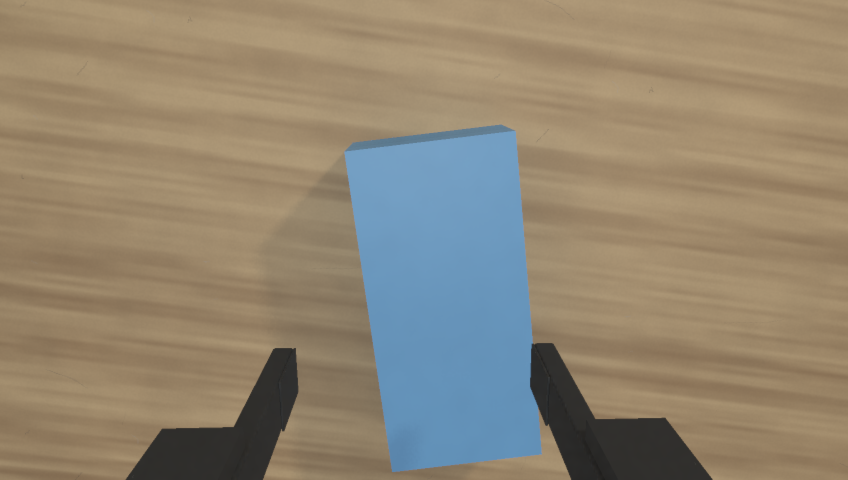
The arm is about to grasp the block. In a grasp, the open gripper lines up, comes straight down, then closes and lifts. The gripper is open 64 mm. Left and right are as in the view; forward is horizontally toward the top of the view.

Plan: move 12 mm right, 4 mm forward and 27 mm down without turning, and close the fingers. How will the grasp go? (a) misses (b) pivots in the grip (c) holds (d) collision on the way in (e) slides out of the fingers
a

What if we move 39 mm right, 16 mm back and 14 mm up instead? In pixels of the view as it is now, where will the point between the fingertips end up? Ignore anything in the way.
(566, 447)

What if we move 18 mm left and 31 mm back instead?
(350, 468)

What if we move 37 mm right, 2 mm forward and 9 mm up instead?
(558, 374)

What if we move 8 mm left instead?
(386, 367)
